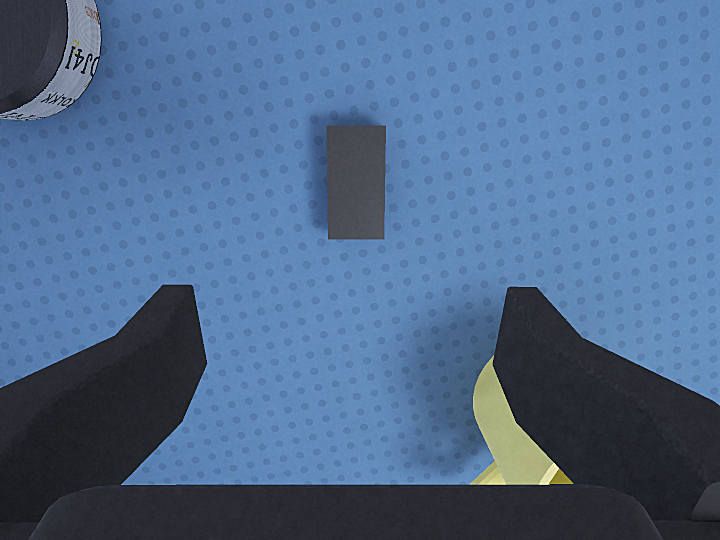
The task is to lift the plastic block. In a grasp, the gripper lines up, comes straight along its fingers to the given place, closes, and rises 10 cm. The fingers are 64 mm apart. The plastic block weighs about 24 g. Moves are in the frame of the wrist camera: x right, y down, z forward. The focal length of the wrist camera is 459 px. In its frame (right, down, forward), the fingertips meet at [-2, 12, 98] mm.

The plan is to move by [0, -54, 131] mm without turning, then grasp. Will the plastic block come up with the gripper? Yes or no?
Yes

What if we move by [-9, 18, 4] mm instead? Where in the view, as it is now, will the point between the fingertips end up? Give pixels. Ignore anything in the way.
[308, 406]

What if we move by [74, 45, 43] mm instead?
[594, 455]

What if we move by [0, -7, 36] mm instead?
[353, 289]

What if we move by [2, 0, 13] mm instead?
[360, 321]
